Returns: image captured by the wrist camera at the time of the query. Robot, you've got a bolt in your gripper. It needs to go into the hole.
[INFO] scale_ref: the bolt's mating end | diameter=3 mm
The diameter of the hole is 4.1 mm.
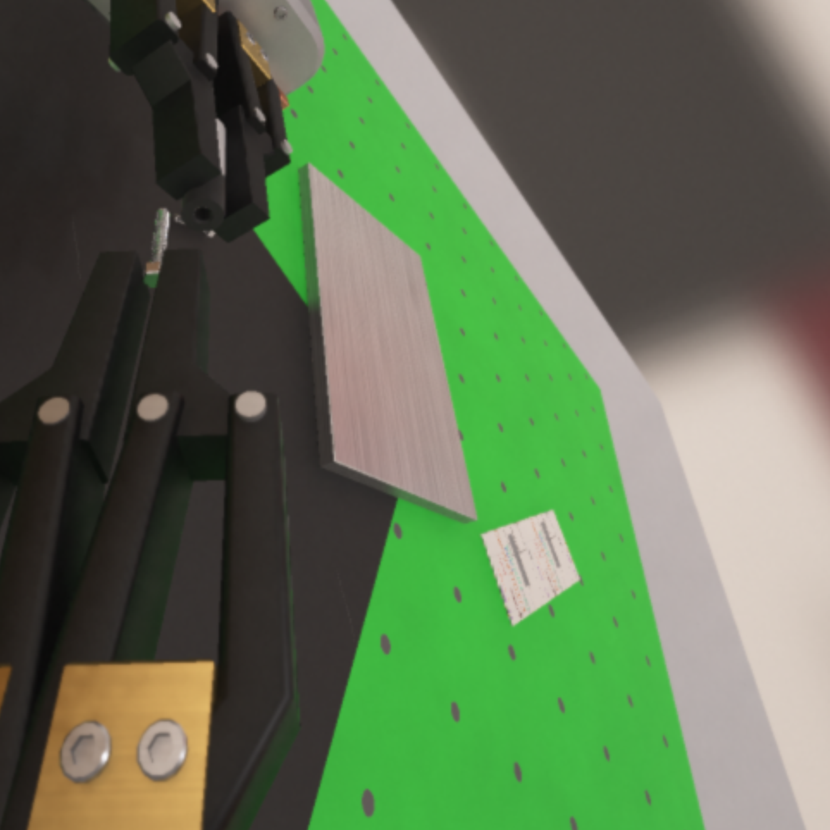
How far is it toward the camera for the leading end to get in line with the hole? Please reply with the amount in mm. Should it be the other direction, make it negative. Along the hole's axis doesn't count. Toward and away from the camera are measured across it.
-3.4

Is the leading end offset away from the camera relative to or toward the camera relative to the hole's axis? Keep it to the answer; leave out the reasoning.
toward
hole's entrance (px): x=202, y=215
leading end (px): x=162, y=213
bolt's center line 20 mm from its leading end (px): x=155, y=273
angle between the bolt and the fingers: 4°
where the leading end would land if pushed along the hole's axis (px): x=164, y=200
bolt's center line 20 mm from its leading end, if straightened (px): x=155, y=273
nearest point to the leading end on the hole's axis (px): x=202, y=228
